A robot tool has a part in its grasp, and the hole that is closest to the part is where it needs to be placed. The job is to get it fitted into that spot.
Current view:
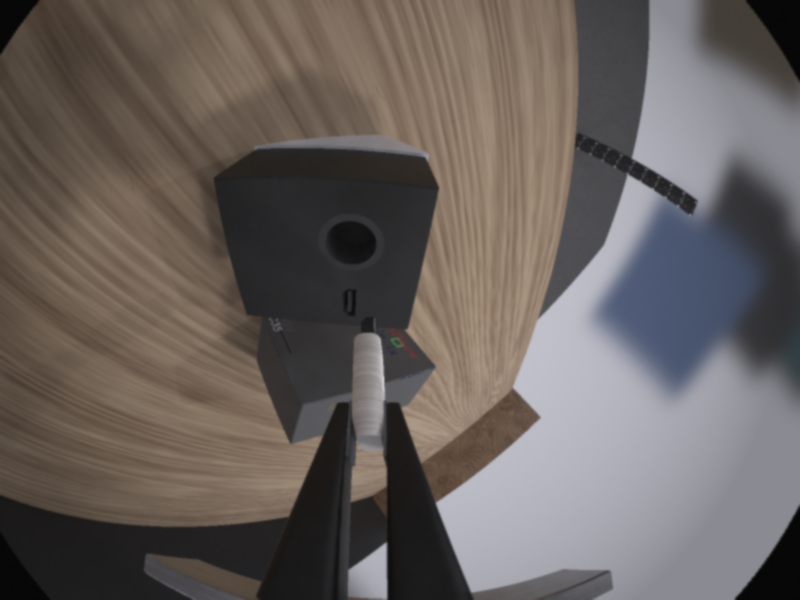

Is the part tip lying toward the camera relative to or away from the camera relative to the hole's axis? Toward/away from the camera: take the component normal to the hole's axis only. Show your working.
Tip at [369, 330], hole at [349, 303]
Gap along the axis ≈ 16.3 mm
Pushed straight in, it lands at [371, 298]
Its miss has a component of 7.0 px toward the camera
Scale that way ≈ 1.85 px/mm
Offset = 7.0 / 1.85 = 3.8 mm
Answer: toward
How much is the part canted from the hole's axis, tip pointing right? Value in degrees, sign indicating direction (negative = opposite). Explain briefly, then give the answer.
Tip at [369, 330]
30 mm back along its center line: [369, 409]
If it were straight, that would be at [364, 409]
The difference has a component of 5.0 px right
At about 3.53 px/mm, that's 5.0 / 3.53 = 1.4 mm
Its tail end leans asin(1.4 / 30) = 3° that way, so its tip points left
Answer: -3
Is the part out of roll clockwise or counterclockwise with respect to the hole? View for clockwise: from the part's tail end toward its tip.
counterclockwise
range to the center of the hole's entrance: 11.4 cm
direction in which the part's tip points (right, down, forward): [-0.06, -0.67, 0.74]
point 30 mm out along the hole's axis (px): [340, 366]
